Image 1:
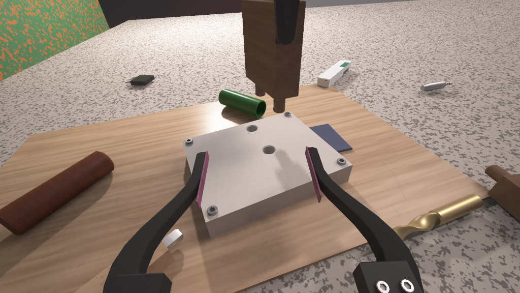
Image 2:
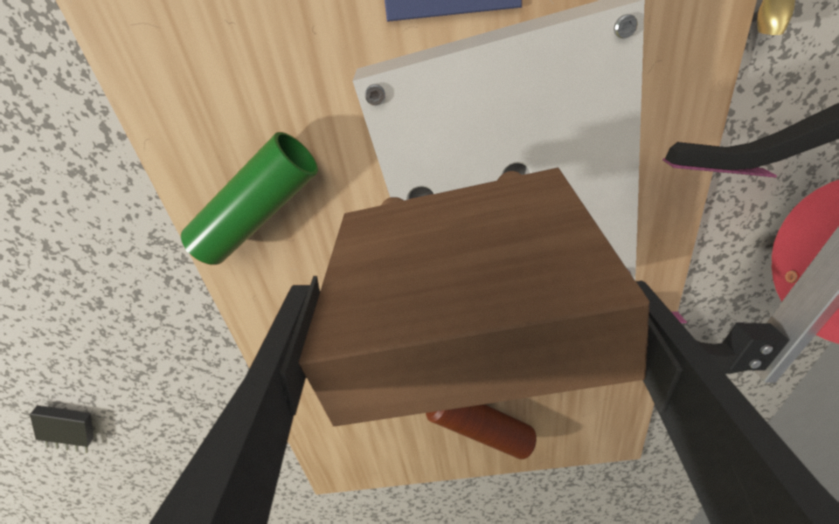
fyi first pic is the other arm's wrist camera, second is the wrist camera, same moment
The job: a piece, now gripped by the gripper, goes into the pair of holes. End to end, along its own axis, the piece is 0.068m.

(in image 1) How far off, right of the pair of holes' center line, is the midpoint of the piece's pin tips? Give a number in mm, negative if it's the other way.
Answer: 9

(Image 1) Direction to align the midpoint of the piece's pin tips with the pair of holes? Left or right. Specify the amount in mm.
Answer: left, 9 mm

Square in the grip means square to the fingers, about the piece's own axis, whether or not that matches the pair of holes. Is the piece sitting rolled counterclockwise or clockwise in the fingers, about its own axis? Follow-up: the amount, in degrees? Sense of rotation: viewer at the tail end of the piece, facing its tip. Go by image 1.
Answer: counterclockwise, 12 degrees

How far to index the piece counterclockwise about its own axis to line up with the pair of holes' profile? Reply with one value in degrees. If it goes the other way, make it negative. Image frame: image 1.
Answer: 1

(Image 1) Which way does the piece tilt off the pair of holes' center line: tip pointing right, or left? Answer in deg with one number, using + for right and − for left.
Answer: -1

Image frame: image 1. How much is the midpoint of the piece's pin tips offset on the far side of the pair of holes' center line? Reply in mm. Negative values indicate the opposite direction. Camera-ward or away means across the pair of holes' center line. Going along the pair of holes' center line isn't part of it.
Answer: 11

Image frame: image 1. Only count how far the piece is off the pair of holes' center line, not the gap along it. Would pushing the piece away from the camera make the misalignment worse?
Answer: Yes

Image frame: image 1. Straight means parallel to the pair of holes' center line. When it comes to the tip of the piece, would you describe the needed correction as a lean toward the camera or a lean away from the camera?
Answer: Away
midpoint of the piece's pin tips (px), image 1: (269, 102)
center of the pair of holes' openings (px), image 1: (259, 138)
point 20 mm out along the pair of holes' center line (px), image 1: (258, 117)
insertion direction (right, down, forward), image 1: [0.04, 0.79, 0.61]
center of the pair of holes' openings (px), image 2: (468, 188)
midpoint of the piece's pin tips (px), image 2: (451, 196)
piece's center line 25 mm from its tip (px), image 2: (457, 240)
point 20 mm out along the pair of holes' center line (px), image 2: (476, 215)
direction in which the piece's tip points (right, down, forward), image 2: [0.00, -0.55, 0.83]
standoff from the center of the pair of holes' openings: 27 mm
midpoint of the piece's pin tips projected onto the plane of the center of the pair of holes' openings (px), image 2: (443, 160)
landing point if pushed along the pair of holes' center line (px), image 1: (269, 130)
